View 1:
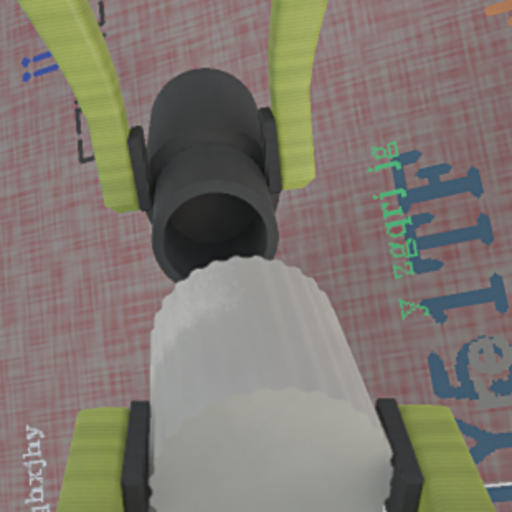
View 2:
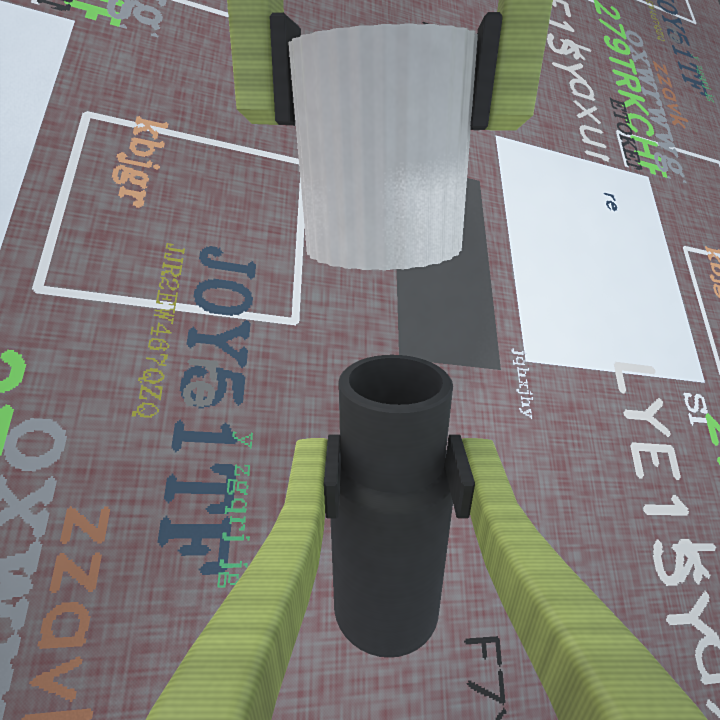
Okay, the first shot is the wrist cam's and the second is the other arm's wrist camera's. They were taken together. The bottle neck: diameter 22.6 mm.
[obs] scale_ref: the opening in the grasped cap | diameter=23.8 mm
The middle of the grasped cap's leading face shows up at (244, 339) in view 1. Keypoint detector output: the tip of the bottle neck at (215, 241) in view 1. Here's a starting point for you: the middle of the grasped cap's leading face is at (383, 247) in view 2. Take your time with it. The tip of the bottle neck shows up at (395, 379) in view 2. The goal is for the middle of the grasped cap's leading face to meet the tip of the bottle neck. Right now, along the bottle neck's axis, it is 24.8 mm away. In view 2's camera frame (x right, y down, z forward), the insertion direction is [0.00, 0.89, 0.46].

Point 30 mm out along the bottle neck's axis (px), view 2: (401, 223)
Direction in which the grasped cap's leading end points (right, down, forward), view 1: [-0.05, -0.47, 0.88]
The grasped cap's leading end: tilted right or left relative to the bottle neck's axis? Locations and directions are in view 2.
Right
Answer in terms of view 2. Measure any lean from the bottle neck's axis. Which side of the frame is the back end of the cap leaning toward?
Left
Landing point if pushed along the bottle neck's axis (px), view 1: (233, 262)
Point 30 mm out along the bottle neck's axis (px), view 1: (223, 335)
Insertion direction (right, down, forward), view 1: [-0.02, -0.49, 0.87]
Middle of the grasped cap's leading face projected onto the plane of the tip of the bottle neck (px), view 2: (380, 368)
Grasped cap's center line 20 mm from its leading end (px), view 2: (382, 123)
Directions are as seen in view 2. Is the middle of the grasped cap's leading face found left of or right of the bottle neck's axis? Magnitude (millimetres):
3.1 mm left
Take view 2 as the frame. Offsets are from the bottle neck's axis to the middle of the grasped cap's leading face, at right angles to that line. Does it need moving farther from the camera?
No.
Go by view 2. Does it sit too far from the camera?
Yes.
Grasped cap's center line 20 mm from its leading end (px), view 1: (260, 425)
